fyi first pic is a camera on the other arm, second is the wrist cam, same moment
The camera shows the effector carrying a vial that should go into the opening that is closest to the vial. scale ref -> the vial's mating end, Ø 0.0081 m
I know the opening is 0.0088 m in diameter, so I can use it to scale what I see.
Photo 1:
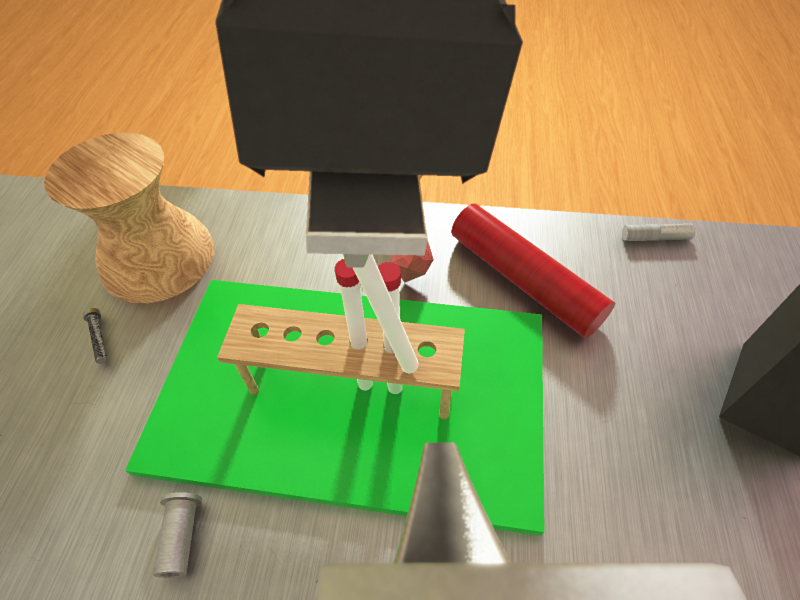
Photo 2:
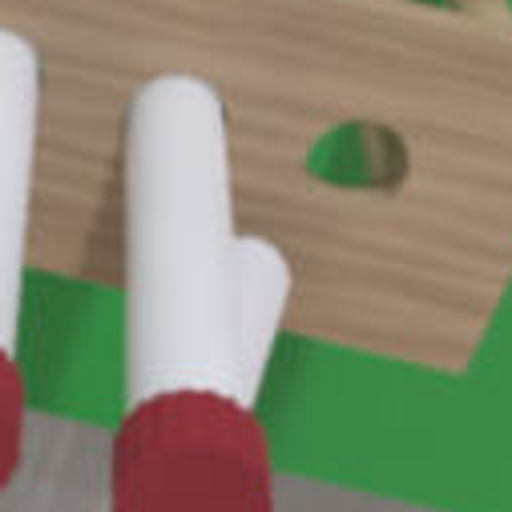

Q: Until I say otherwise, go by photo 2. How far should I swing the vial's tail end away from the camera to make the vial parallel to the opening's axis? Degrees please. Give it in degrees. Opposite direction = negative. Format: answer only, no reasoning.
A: 5
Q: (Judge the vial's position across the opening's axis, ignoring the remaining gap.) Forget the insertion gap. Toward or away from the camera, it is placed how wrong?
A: Too far away from the camera
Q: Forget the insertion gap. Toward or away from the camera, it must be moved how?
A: Toward the camera
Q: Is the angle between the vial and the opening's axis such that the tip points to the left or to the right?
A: Right
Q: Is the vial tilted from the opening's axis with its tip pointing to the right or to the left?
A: Right
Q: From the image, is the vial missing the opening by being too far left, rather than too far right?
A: Yes
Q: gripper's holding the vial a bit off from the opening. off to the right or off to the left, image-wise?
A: to the left
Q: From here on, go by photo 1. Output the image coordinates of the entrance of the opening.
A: (427, 349)
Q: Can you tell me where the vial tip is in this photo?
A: (410, 366)
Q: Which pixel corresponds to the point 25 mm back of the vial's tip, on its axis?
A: (397, 336)
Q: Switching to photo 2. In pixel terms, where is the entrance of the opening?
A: (356, 166)
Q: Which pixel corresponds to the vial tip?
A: (245, 273)
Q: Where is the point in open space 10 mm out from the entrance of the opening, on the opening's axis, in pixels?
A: (368, 223)
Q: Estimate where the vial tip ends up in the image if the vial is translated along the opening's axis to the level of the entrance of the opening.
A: (243, 259)
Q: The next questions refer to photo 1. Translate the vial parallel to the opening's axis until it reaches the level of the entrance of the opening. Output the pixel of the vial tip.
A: (410, 368)
